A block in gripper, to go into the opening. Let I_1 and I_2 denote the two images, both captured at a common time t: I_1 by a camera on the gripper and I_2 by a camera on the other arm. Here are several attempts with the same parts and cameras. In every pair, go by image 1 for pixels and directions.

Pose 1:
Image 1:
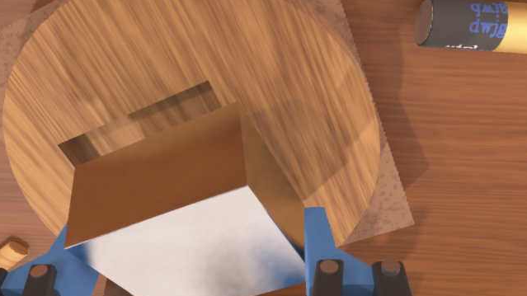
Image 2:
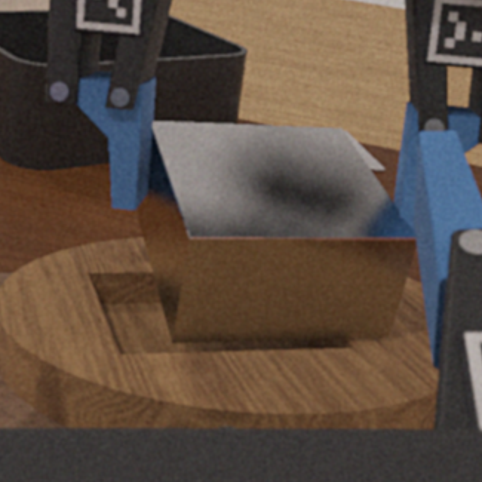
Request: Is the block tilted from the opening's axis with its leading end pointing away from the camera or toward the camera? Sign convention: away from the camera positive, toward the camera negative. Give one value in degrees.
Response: -14

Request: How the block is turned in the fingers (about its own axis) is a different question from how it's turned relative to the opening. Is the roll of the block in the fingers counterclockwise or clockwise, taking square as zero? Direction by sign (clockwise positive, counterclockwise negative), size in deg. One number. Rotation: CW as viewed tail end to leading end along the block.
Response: -20

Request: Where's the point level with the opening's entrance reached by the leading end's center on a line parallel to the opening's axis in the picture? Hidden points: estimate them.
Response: (200, 170)

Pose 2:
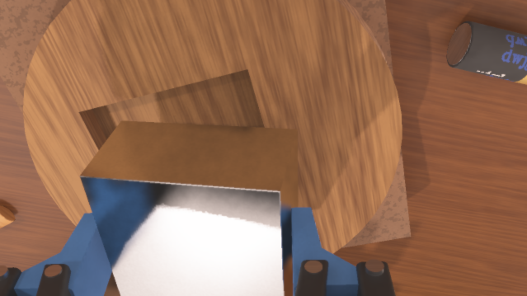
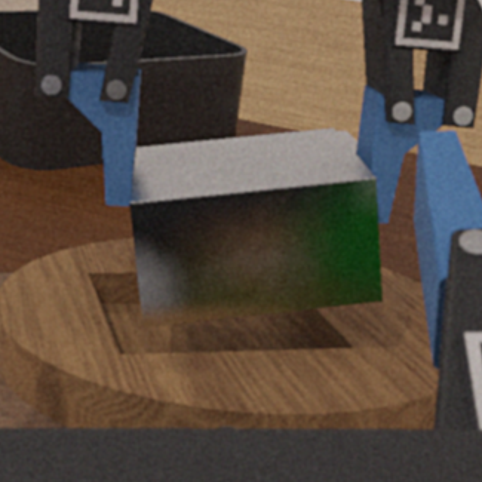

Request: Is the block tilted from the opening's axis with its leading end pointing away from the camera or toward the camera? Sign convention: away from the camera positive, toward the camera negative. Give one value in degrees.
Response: -4

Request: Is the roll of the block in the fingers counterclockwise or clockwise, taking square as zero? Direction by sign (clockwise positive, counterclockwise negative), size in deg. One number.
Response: 0

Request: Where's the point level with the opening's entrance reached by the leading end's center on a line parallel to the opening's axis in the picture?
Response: (219, 176)

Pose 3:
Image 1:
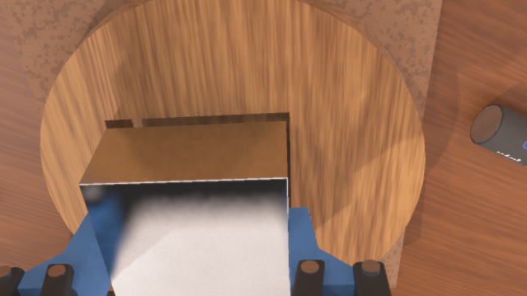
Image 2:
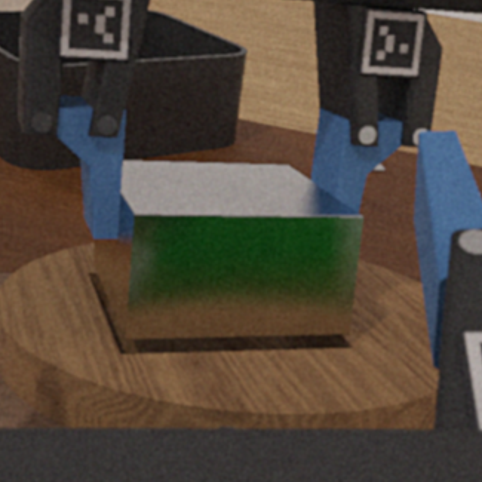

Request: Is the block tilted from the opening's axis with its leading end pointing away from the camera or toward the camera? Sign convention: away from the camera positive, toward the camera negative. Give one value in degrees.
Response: 0

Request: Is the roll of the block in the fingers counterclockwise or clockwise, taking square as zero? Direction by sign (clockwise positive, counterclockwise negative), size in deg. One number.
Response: 0

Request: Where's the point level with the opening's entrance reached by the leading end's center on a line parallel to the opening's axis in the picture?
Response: (206, 192)

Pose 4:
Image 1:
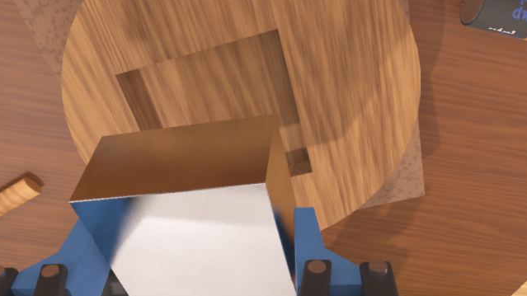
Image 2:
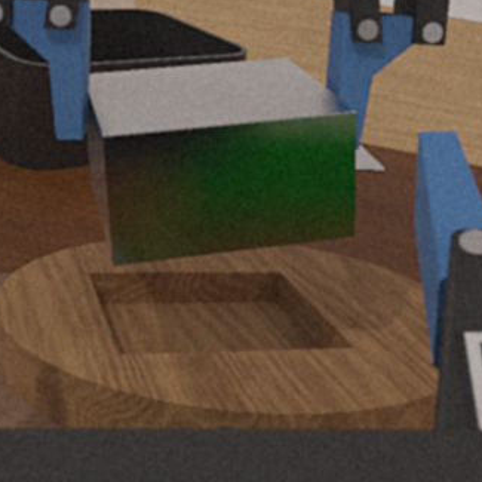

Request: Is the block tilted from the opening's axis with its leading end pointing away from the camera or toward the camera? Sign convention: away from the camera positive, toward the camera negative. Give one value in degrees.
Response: -8

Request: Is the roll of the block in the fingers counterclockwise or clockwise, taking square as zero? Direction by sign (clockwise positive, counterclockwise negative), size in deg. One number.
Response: -9

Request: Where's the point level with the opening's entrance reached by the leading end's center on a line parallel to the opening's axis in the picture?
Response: (215, 147)

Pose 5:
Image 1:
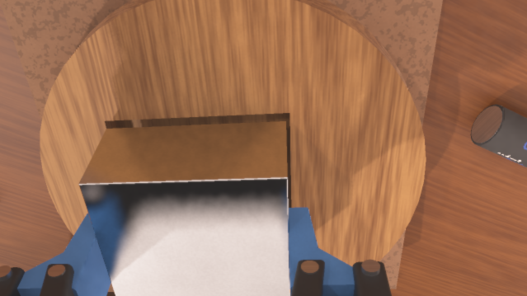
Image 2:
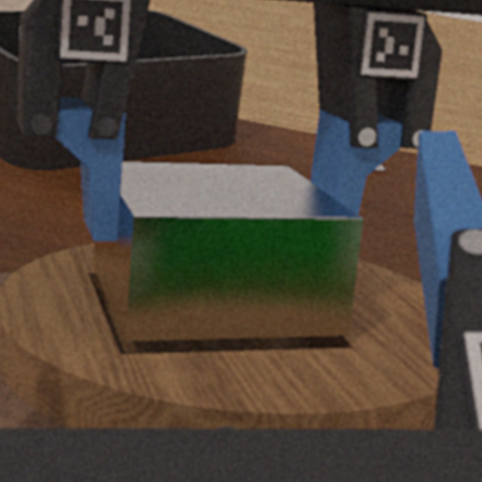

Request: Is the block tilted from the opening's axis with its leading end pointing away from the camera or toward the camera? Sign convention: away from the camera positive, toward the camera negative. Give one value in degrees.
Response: 0

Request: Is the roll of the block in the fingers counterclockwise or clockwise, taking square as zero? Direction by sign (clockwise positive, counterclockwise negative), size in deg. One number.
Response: 0

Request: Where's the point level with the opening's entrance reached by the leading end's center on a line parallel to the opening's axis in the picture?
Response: (206, 192)

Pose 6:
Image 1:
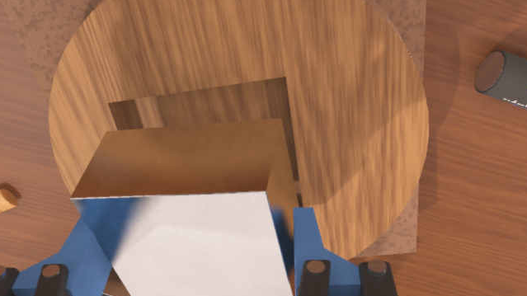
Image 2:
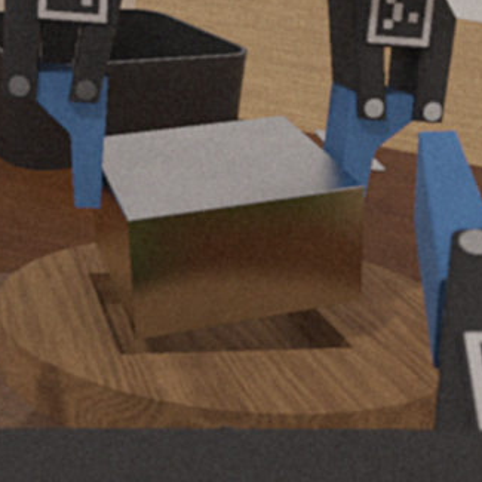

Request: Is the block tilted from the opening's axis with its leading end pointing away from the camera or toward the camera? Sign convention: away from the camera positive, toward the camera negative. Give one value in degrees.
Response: -10

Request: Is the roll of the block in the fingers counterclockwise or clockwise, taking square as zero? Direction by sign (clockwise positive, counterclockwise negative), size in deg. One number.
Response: -8

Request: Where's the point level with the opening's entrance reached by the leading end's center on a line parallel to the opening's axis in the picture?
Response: (216, 172)
